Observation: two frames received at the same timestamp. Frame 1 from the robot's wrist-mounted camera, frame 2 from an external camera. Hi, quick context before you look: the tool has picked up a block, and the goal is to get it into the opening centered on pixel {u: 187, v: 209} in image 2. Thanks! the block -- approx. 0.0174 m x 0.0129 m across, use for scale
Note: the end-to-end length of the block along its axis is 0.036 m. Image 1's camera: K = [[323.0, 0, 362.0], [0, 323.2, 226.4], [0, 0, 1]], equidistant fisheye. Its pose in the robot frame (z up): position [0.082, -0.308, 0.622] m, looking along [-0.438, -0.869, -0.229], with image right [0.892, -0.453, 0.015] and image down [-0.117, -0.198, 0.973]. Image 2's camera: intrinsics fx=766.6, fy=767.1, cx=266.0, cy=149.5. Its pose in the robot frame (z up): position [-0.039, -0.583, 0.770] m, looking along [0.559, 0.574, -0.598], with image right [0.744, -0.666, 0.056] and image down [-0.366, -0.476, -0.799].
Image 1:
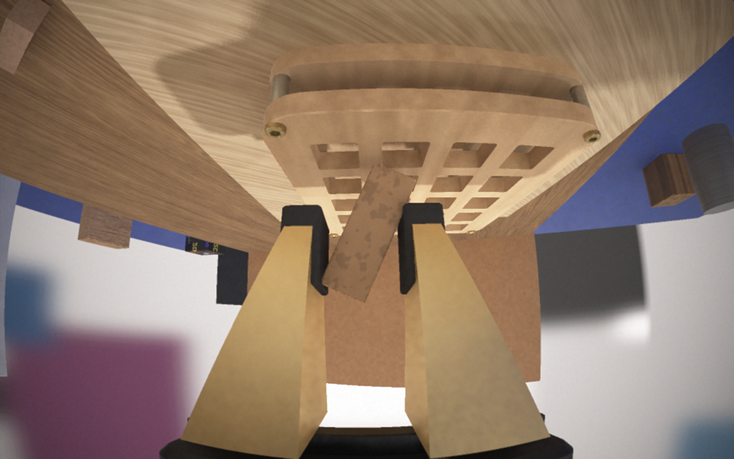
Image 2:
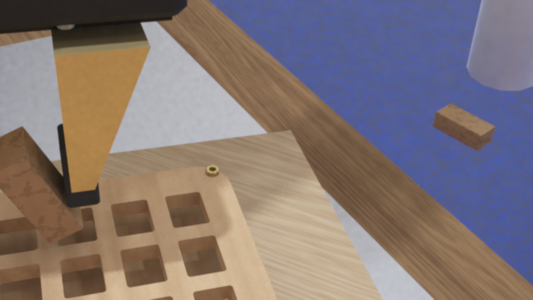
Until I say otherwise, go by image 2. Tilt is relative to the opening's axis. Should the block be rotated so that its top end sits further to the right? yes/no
yes

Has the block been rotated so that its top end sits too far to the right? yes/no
no

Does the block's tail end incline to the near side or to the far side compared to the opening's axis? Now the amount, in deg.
4 degrees to the near side

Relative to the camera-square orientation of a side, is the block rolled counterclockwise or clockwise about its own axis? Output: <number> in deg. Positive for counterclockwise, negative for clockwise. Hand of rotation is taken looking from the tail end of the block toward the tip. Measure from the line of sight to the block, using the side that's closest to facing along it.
-21

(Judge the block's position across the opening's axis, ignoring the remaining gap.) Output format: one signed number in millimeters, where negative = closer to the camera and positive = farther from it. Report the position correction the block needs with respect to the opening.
7.8
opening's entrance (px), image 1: (525, 158)
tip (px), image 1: (393, 181)
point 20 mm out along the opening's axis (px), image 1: (535, 217)
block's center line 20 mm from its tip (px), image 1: (367, 241)
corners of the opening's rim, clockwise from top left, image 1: (518, 144), (555, 147), (531, 169), (497, 168)
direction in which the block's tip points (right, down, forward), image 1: [0.40, -0.90, 0.18]
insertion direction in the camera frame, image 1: [-0.01, -0.97, 0.23]
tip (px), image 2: (64, 219)
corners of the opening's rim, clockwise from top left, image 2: (164, 196), (199, 191), (210, 222), (173, 228)
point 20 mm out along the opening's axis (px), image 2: (186, 167)
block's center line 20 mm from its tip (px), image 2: (33, 183)
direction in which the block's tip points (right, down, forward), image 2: [0.34, 0.66, 0.67]
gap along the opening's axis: 6.9 mm
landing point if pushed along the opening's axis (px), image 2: (66, 234)
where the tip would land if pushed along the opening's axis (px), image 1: (392, 160)
